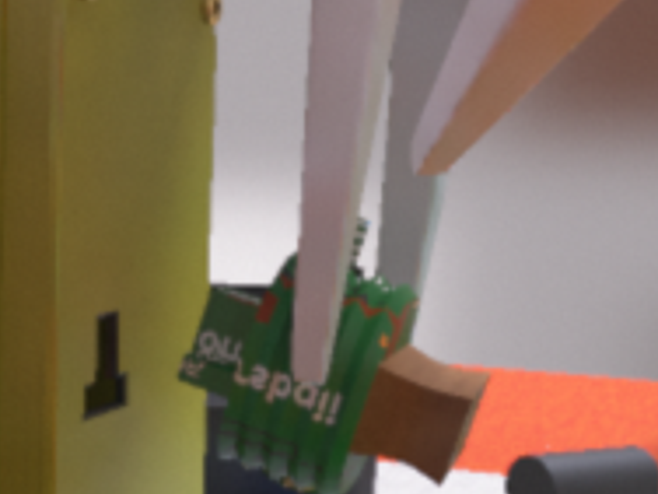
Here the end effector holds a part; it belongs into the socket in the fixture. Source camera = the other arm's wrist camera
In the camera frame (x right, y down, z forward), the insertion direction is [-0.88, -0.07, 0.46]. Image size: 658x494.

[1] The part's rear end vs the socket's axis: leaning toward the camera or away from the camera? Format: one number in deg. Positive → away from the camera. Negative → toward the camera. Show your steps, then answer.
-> If it were straight, the part would be seen about 68° from end-on
It's seen about 77° from end-on
Its rear end leans 77 - 68 = 9° away from the camera, so its tip points toward the camera
=> 9
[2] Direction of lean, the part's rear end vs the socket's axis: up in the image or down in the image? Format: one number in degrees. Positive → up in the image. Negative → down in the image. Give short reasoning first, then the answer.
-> Tip at [202, 330]
30 mm back along its center line: [400, 402]
If it were straight, that would be at [406, 347]
The difference has a component of 55.0 px down in the image
At about 7.24 px/mm, that's 55.0 / 7.24 = 7.6 mm
Its rear end leans asin(7.6 / 30) = 15° that way, so its tip points up in the image
=> -15
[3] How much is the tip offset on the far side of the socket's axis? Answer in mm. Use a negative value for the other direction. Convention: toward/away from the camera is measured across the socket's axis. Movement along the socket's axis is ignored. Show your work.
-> Tip at [202, 330], socket at [107, 363]
Gap along the axis ≈ 14.2 mm
Pushed straight in, it lands at [114, 322]
Its miss has a component of 3.5 px away from the camera
Scale that way ≈ 2.84 px/mm
Offset = 3.5 / 2.84 = 1.2 mm
=> 1.2
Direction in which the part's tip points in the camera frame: [-0.89, -0.33, 0.32]
